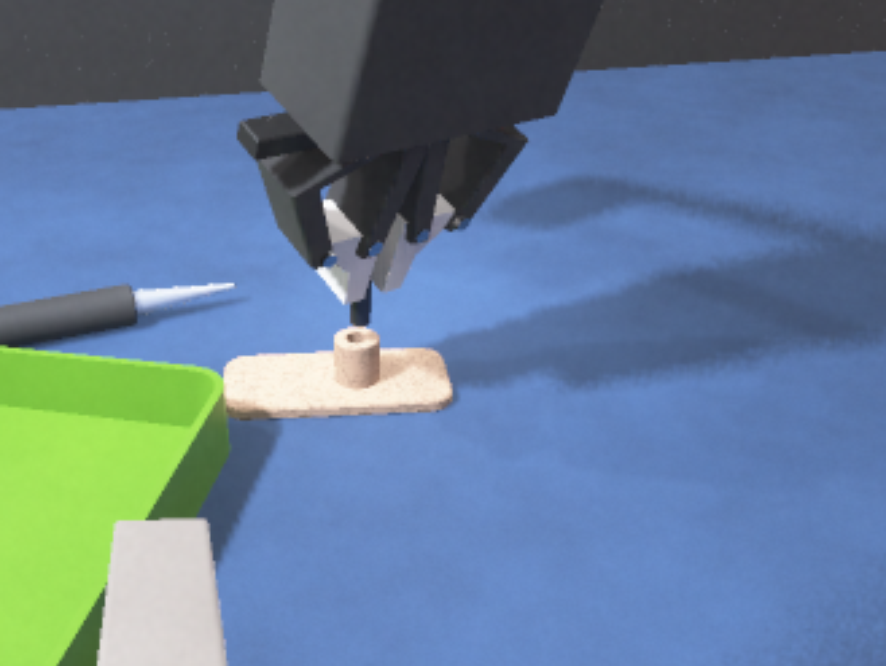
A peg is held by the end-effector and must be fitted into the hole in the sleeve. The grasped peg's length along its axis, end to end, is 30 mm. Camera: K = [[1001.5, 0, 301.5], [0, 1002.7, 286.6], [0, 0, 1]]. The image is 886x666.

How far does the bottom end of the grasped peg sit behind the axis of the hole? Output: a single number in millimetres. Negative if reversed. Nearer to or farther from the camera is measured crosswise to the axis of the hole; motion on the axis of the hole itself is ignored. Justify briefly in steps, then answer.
Tip at (360, 323), hole at (356, 337)
Gap along the axis ≈ 6.4 mm
Pushed straight in, it lands at (360, 341)
Its miss has a component of 3.9 px toward the viewer
Scale that way ≈ 1.6 px/mm
Offset = 3.9 / 1.6 = 2.4 mm
Answer: -2.4
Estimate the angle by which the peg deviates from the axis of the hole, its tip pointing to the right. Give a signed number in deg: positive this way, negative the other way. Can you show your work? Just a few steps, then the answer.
Tip at (360, 323)
10 mm back along its center line: (360, 293)
If it were straight, that would be at (359, 293)
The difference has a component of 0.7 px to the right
At about 3.36 px/mm, that's 0.7 / 3.36 = 0.2 mm
Its top leans asin(0.2 / 10) = 1° that way, so its tip points to the left
Answer: -1
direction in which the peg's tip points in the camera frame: [0.02, 0.91, 0.42]
